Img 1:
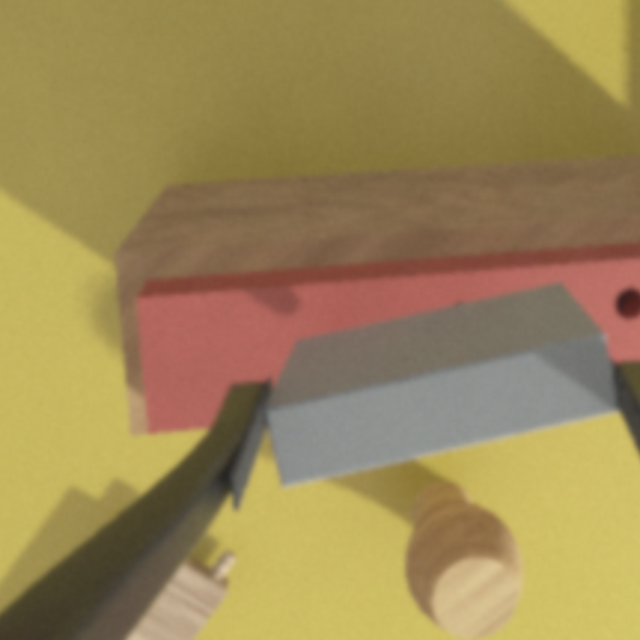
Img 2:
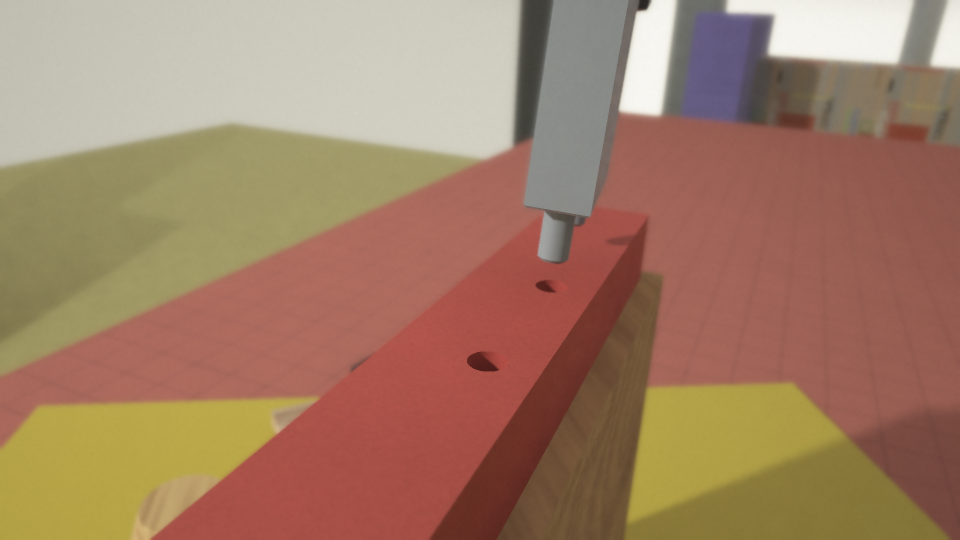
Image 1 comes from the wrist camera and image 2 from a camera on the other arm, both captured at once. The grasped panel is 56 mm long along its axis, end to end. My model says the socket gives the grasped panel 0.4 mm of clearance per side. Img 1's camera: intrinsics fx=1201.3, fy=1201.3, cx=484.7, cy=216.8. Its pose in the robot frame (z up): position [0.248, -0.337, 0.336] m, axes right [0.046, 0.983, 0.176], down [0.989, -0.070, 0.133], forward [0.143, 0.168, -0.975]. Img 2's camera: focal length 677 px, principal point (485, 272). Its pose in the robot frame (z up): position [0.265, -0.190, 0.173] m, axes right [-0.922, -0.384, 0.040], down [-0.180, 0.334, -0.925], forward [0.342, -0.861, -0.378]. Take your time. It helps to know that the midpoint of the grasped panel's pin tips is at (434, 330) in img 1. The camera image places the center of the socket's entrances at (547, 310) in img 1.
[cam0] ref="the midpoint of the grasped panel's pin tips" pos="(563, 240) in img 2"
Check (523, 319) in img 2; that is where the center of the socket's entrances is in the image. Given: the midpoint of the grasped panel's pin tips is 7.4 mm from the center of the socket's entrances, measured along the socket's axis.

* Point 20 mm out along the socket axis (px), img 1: (573, 335)
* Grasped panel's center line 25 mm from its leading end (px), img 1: (438, 360)
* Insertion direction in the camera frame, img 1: [-0.18, -0.13, 0.98]
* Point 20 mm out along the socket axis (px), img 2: (530, 206)
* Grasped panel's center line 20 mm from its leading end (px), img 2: (580, 136)
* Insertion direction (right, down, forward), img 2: [-0.04, 0.93, 0.38]
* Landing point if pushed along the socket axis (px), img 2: (560, 275)
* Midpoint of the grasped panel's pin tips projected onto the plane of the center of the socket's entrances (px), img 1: (429, 321)

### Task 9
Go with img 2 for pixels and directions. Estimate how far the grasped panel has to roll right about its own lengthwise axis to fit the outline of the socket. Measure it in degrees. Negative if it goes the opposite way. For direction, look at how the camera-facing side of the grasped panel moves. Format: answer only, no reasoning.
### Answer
-9.0

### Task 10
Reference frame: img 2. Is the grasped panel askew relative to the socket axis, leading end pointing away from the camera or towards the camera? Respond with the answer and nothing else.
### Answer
Towards

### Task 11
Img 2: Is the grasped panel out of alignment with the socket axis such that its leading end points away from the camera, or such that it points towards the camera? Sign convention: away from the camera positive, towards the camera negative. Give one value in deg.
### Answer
-5.4

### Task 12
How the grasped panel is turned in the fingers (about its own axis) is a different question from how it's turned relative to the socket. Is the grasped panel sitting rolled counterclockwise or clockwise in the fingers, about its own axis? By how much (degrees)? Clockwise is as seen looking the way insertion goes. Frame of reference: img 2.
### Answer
9.4° counterclockwise

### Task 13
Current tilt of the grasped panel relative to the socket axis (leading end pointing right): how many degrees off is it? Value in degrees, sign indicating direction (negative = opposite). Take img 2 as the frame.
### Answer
-4.4

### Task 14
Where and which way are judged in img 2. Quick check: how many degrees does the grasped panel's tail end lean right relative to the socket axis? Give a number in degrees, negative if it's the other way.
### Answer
4.4

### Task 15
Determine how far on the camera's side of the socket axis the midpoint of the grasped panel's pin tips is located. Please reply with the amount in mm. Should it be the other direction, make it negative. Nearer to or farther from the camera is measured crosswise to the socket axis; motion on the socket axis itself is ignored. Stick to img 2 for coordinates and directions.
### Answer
-21

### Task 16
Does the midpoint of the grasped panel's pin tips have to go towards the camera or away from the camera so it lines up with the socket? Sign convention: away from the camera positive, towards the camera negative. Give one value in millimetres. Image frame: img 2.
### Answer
-21

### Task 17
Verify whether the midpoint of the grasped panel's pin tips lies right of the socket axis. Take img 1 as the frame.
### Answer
No

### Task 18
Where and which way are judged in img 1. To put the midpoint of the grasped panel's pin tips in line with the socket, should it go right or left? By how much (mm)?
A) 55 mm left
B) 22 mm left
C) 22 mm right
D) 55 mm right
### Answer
C
